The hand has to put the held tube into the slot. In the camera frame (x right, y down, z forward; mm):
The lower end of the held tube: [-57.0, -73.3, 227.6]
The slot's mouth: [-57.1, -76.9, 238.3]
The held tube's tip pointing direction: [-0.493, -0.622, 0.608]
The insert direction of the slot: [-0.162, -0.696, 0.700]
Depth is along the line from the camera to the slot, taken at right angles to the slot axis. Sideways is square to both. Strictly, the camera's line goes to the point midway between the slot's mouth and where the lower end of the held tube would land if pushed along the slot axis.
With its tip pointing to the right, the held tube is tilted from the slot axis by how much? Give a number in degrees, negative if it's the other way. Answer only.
-20

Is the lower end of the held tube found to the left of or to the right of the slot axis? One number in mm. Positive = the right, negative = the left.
-2.4

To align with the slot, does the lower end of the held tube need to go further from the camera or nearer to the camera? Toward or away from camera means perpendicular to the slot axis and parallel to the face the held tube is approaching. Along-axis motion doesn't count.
Further
